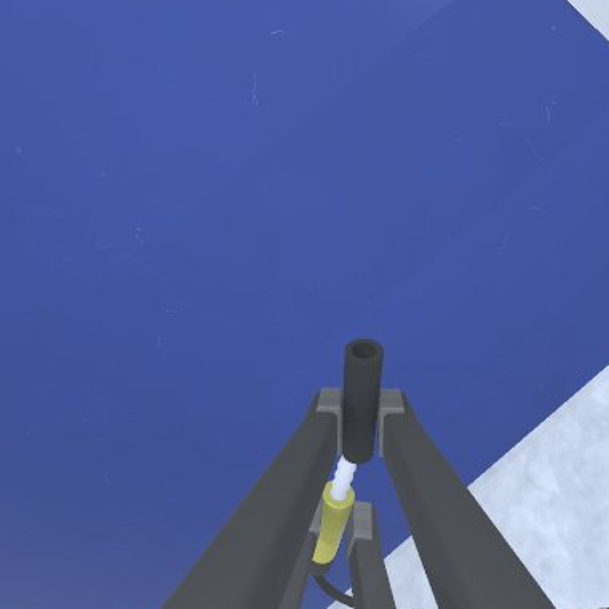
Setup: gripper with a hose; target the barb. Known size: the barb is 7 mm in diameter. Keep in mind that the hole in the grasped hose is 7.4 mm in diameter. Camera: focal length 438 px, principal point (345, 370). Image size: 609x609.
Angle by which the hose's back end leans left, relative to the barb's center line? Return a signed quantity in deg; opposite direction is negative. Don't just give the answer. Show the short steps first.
Leading end at (357, 451)
30 mm back along its center line: (361, 392)
If it were straight, that would be at (377, 389)
The difference has a component of 14.5 px left
At about 3.17 px/mm, that's 14.5 / 3.17 = 4.6 mm
Its back end leans asin(4.6 / 30) = 9° that way, so its leading end points right
Answer: 9
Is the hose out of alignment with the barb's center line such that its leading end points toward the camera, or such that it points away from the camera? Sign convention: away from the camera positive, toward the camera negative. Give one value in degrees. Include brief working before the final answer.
Leading end at (357, 451)
30 mm back along its center line: (361, 392)
If it were straight, that would be at (377, 389)
The difference has a component of 6.6 px toward the camera
At about 1.98 px/mm, that's 6.6 / 1.98 = 3.3 mm
Its back end leans asin(3.3 / 30) = 6° that way, so its leading end points away from the camera
Answer: 6
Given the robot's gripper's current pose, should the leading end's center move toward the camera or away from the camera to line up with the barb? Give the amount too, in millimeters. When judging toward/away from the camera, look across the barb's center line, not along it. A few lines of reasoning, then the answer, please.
Leading end at (357, 451), barb at (349, 457)
Gap along the axis ≈ 3.4 mm
Pushed straight on, it lands at (355, 457)
Its miss has a component of 1.6 px away from the camera
Scale that way ≈ 2.06 px/mm
Offset = 1.6 / 2.06 = 0.8 mm
Answer: 0.8 mm toward
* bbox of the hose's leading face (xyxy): [342, 439, 373, 464]
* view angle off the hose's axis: 38°
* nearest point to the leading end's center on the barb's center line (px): (351, 451)
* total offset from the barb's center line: 2.3 mm
